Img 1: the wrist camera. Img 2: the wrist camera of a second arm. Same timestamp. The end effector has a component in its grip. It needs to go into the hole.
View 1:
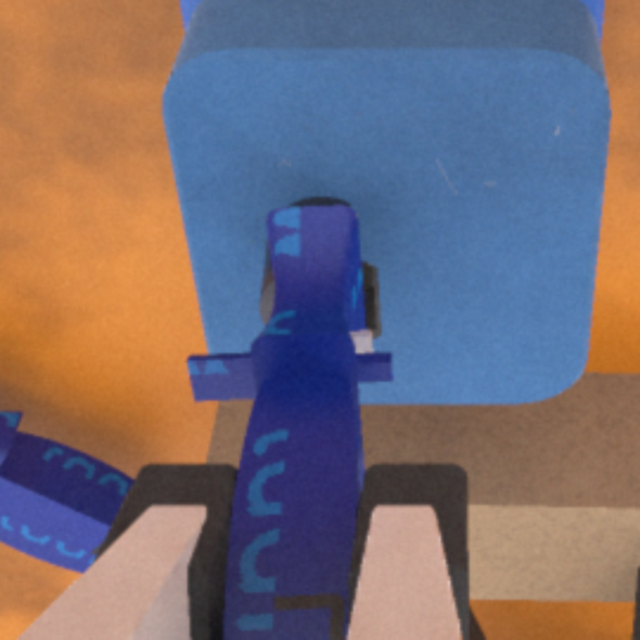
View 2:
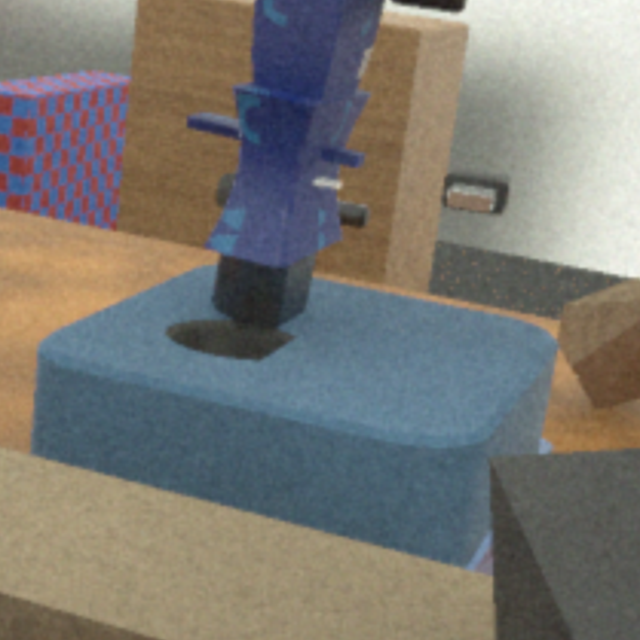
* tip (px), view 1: (322, 235)
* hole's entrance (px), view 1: (338, 302)
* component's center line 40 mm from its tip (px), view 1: (303, 544)
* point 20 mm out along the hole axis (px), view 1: (321, 437)
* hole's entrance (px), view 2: (236, 339)
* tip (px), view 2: (263, 313)
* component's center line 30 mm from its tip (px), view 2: (310, 59)
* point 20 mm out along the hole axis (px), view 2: (257, 161)
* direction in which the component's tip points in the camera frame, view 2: [-0.18, 0.92, 0.34]
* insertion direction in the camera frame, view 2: [-0.12, 0.94, 0.33]
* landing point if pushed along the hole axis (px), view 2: (262, 316)
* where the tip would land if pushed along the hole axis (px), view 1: (322, 232)
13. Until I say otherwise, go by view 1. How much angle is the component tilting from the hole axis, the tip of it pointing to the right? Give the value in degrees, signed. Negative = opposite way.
-3
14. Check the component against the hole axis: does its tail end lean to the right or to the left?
right
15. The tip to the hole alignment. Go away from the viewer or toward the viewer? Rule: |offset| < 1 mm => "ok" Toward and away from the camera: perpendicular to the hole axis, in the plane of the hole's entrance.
away
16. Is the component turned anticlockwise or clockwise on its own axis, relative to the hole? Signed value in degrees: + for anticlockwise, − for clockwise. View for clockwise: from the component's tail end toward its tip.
0
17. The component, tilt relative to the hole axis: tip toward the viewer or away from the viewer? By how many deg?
away, 1°
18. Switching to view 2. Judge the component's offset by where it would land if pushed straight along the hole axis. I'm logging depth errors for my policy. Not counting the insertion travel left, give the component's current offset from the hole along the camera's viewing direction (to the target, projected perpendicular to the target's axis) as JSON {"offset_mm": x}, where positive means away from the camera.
{"offset_mm": 11.4}
